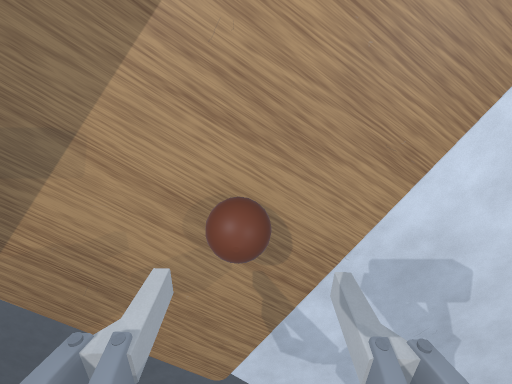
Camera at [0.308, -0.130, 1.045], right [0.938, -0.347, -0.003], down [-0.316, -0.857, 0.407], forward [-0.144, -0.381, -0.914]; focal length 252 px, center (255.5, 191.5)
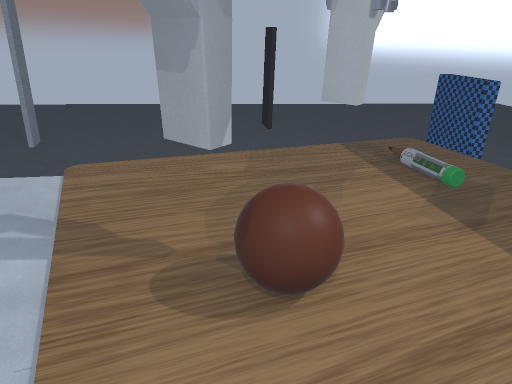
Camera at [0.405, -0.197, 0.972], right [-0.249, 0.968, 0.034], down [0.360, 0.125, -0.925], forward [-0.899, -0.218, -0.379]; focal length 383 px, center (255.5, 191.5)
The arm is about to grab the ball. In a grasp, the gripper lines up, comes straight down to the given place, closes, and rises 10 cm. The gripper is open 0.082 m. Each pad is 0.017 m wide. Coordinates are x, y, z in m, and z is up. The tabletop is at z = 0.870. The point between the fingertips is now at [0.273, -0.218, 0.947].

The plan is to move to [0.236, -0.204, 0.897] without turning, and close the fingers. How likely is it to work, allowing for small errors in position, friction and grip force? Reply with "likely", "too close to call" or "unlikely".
unlikely

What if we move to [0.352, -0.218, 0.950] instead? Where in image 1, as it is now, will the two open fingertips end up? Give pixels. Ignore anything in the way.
[325, 240] and [505, 244]

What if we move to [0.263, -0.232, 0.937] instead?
[173, 292] and [316, 295]

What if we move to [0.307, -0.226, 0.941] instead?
[239, 267] and [395, 270]

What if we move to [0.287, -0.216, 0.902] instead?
[209, 224] and [333, 227]

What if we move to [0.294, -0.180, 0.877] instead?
[203, 159] and [321, 162]

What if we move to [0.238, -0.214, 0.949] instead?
[106, 296] and [265, 299]

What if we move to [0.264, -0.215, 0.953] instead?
[147, 291] and [316, 294]

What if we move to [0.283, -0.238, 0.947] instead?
[205, 303] and [358, 306]
